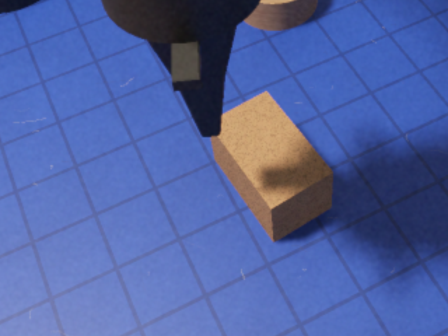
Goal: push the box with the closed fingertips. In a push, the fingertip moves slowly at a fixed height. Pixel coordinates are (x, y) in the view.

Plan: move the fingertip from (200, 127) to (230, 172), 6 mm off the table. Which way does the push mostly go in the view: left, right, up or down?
down

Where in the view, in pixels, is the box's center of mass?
(270, 165)

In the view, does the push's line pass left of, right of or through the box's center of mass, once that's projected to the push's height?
Left of it

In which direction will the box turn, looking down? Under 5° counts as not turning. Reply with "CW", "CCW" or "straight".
CCW
